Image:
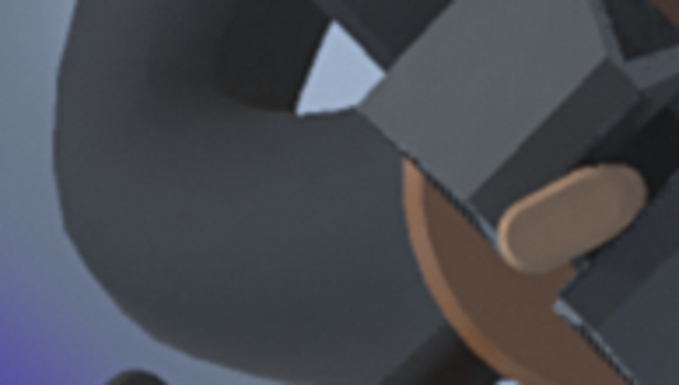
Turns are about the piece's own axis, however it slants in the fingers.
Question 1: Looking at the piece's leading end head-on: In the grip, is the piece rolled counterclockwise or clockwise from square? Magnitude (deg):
17 degrees clockwise

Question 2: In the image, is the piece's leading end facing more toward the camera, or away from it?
toward
